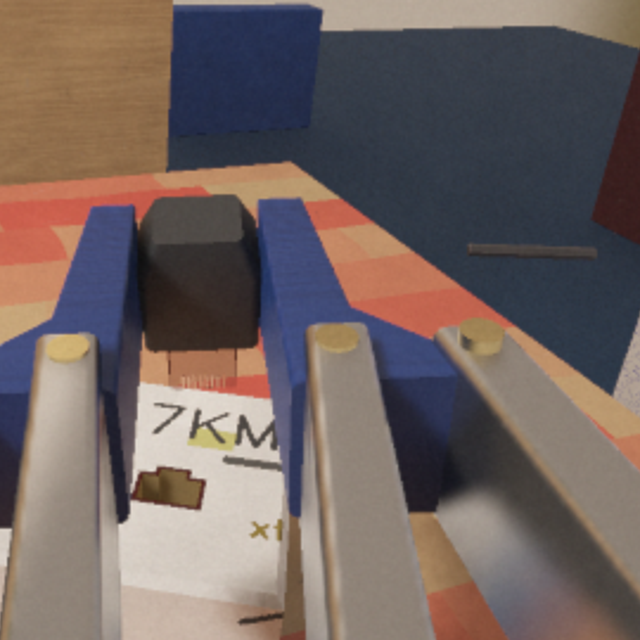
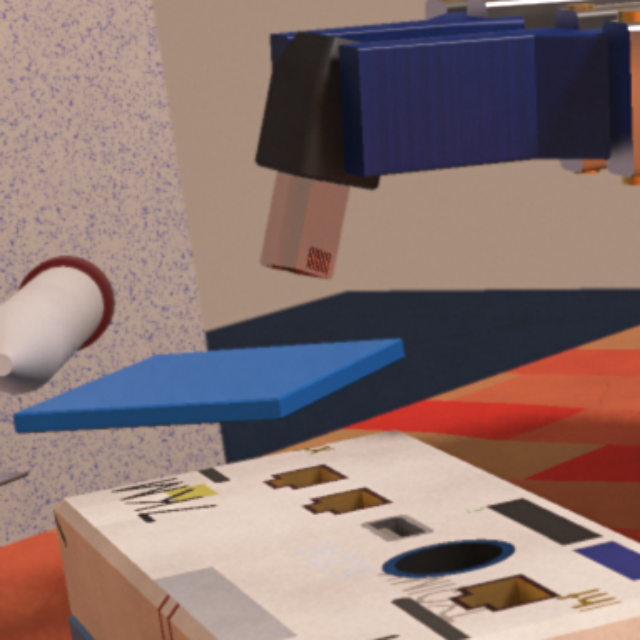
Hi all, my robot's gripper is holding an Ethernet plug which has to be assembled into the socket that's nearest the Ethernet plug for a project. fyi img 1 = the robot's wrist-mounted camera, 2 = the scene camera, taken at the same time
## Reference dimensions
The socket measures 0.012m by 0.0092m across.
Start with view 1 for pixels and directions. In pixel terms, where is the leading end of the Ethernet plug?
(203, 373)

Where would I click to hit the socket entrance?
(169, 490)

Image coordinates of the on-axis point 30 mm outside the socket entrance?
(175, 363)

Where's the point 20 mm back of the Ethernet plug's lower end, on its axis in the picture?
(200, 297)

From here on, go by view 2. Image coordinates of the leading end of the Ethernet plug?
(297, 271)

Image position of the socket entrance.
(309, 476)

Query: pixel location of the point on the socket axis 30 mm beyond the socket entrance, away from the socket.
(280, 289)

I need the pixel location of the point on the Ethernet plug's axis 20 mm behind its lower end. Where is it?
(321, 146)

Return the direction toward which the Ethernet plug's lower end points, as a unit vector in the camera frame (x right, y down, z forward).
[-0.20, 0.98, 0.08]

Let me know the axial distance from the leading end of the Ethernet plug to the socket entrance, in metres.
0.032

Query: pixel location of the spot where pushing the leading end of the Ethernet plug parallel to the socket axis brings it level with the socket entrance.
(326, 465)

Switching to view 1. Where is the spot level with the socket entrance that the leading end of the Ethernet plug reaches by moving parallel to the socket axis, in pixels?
(193, 510)

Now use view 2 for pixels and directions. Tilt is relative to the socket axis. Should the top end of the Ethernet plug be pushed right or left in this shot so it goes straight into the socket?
Left.

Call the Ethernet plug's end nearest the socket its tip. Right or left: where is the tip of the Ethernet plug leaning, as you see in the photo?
left

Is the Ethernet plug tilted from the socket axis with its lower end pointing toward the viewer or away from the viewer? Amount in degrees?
3 degrees toward

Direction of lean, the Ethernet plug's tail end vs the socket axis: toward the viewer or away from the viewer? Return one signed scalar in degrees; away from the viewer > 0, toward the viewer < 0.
+3

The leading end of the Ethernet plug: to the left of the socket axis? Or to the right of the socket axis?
right

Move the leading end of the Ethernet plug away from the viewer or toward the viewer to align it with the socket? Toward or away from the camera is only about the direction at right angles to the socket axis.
toward

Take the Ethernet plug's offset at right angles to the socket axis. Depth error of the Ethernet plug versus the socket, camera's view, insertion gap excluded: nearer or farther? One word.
farther

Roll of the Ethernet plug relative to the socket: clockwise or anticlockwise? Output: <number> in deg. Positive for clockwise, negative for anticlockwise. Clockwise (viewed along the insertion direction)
-10
